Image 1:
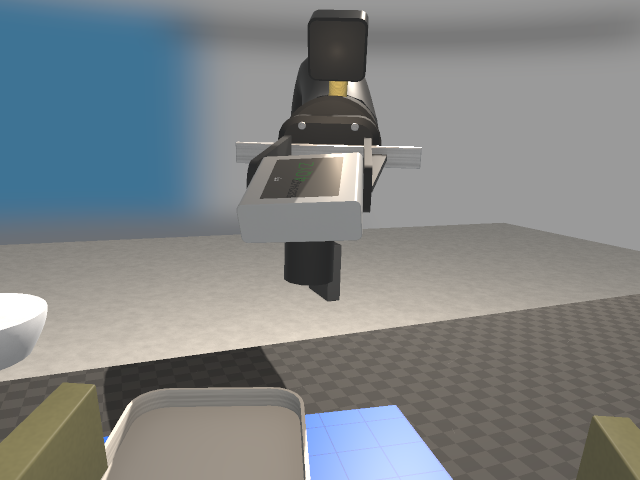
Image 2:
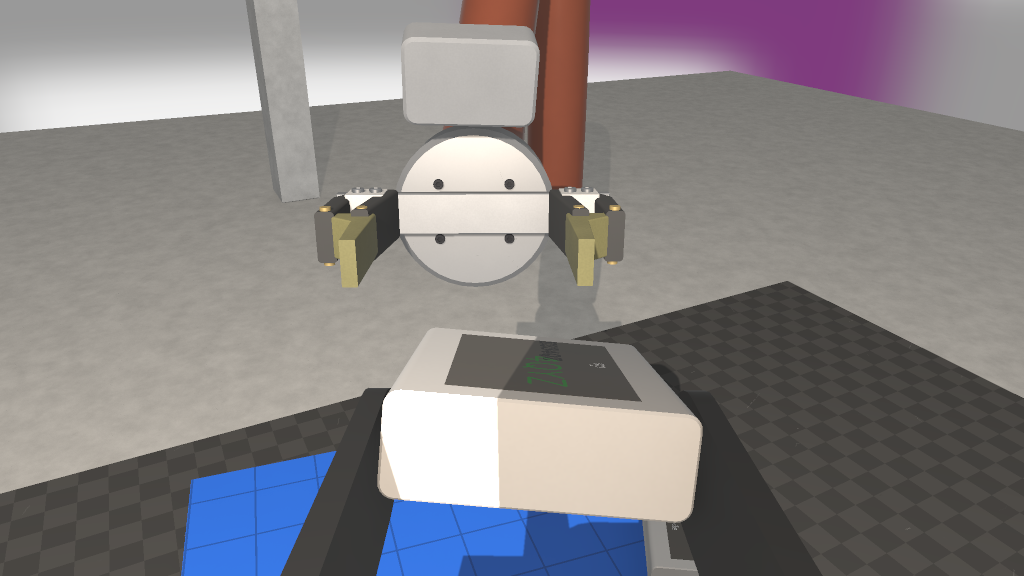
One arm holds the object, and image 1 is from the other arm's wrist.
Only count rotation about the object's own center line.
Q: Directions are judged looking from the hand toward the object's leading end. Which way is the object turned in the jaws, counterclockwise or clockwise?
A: clockwise

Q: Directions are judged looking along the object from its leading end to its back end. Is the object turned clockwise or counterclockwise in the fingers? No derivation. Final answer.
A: counterclockwise

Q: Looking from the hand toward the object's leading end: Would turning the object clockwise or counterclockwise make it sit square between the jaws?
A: counterclockwise

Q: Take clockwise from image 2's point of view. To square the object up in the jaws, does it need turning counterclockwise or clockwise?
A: counterclockwise
